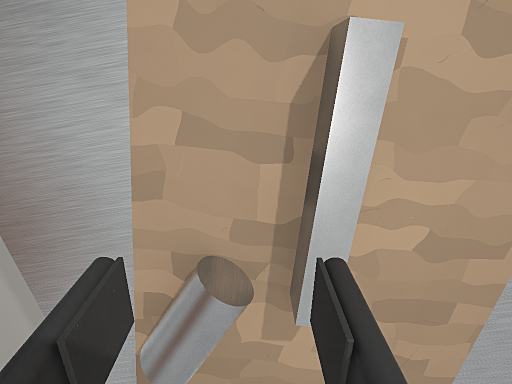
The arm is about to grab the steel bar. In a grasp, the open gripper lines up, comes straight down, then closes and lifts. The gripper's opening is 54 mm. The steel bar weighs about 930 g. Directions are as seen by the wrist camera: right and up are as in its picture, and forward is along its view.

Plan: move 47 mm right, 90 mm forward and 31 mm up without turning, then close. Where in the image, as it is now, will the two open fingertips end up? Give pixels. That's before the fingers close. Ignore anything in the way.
(272, 188) and (361, 188)

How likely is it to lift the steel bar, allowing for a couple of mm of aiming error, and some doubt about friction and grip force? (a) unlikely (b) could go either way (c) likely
c

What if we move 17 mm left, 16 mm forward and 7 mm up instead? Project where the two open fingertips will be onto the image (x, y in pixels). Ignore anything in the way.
(99, 254) and (255, 255)

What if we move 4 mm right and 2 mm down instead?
(144, 296) and (327, 296)

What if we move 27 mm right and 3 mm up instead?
(220, 281) and (402, 281)

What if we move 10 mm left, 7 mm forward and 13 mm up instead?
(106, 243) and (277, 243)

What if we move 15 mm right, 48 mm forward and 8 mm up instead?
(208, 237) and (326, 237)

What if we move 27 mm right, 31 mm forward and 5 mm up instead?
(229, 251) and (363, 252)

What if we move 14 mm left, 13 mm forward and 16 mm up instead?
(105, 230) and (264, 230)
